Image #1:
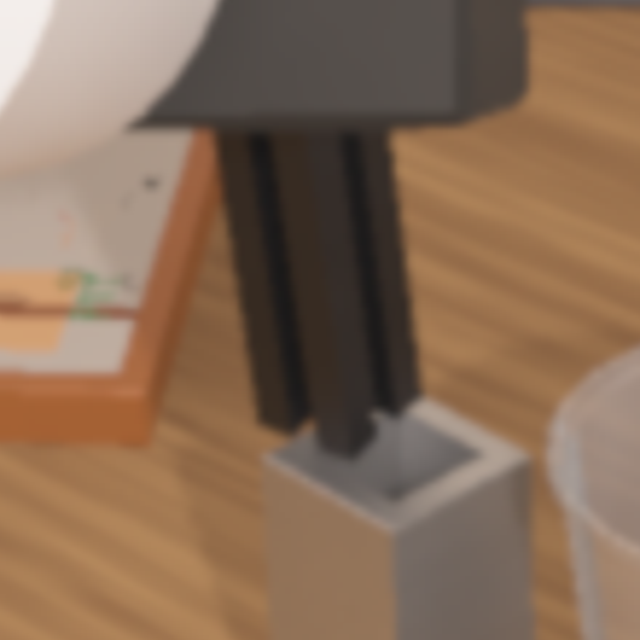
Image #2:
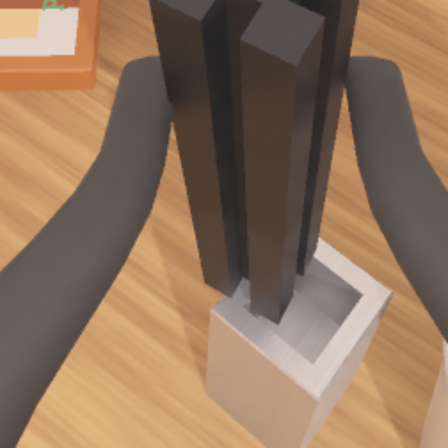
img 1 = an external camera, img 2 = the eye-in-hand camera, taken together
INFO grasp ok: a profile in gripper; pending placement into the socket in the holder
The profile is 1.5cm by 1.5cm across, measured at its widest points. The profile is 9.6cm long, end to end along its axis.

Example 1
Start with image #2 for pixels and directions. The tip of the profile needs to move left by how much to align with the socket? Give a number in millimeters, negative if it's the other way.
-9
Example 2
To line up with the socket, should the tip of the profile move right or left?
right
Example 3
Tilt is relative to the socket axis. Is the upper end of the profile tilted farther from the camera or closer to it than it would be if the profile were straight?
closer
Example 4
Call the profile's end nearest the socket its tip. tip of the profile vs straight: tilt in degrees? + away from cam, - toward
+7°
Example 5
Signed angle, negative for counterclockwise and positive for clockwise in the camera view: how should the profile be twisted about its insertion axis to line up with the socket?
10°
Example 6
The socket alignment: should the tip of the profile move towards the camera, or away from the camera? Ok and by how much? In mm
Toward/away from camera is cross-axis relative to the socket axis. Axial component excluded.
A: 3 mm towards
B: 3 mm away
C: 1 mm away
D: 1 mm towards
A
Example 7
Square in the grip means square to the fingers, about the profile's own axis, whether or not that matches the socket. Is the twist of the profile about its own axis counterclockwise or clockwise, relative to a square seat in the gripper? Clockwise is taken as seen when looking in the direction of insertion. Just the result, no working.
clockwise
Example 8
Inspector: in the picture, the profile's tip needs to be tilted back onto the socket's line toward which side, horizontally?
Left
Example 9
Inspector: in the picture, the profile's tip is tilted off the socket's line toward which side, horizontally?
Right
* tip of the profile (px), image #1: (340, 410)
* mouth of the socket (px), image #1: (396, 454)
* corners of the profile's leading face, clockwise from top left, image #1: (257, 425), (330, 361), (424, 396), (352, 462)
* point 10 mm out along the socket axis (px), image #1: (395, 385)
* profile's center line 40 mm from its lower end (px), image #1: (303, 146)
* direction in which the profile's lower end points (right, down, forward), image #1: [0.11, 0.83, 0.55]
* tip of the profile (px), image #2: (261, 266)
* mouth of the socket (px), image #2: (303, 300)
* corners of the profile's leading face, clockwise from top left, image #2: (245, 211), (316, 249), (278, 325), (204, 283)
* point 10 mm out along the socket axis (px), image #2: (309, 279)
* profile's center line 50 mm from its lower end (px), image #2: (261, 161)
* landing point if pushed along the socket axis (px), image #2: (260, 271)
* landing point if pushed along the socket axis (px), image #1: (341, 428)
